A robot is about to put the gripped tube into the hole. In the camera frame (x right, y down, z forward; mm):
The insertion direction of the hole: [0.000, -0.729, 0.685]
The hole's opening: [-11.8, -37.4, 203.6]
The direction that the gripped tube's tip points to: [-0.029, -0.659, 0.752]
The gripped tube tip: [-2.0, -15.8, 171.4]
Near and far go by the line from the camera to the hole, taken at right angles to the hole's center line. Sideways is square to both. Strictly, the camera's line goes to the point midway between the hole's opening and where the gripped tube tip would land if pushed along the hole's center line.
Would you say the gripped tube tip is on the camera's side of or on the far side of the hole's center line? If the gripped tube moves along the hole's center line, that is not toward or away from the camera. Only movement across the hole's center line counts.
camera's side

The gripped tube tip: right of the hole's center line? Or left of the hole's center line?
right

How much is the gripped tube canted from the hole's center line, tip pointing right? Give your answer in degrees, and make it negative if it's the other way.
-1

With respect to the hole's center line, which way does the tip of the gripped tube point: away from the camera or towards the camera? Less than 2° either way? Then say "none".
away
